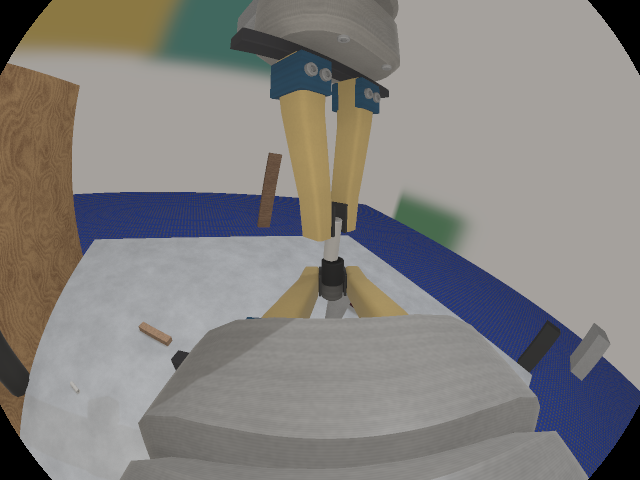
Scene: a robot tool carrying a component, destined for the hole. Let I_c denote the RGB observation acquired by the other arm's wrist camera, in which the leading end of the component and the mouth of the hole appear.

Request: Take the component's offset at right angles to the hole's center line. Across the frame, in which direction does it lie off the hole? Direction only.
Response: left
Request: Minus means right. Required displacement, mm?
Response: -1.1 mm
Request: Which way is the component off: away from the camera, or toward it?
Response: toward
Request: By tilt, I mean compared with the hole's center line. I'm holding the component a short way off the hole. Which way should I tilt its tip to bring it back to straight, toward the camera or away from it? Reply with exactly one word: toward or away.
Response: toward
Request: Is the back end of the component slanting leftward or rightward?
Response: It slants rightward.
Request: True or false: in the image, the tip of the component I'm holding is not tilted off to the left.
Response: False
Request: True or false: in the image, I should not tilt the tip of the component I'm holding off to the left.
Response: True
